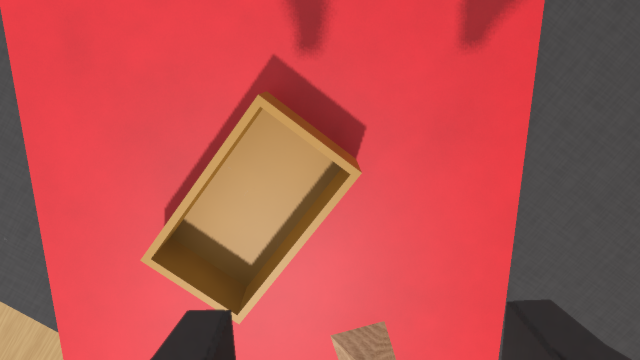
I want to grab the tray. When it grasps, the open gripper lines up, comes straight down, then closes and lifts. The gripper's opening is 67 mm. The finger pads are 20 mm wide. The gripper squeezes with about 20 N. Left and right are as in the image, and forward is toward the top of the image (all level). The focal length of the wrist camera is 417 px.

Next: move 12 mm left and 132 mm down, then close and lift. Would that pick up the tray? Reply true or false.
true

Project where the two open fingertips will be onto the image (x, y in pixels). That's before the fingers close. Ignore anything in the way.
[259, 193] and [380, 189]

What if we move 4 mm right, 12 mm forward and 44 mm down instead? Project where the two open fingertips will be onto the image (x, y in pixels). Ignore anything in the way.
[269, 234] and [464, 228]

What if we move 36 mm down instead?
[256, 275] and [456, 269]

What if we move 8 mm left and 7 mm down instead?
[209, 328] and [461, 321]
